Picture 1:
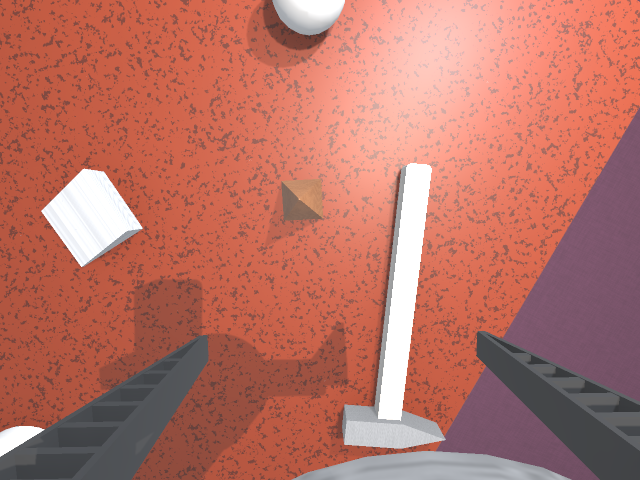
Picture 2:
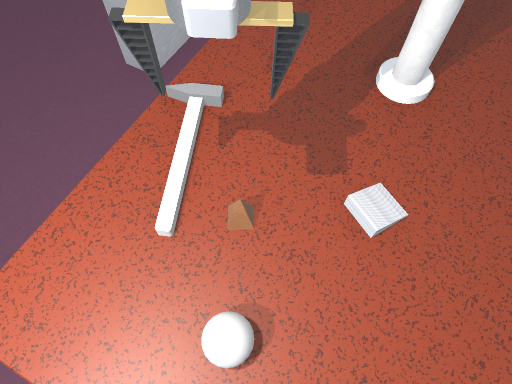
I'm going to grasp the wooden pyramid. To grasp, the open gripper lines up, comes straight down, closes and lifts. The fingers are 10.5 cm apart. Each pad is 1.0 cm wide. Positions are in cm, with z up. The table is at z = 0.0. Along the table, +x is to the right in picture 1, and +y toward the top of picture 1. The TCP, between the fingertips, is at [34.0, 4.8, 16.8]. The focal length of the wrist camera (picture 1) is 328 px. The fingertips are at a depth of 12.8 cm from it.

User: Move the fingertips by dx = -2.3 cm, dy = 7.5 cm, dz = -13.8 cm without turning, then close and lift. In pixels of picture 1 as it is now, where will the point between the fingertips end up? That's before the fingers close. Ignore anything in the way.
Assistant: [300, 177]

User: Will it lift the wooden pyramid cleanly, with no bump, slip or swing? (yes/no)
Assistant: no

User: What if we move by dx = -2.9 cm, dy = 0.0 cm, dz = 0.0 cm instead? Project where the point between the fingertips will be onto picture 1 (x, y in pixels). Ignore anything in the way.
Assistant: [268, 346]

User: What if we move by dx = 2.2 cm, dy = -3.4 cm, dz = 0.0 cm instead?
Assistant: [396, 427]

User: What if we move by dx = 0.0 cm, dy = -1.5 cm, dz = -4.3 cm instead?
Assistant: [336, 338]

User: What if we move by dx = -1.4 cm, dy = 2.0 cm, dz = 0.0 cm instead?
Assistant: [308, 295]
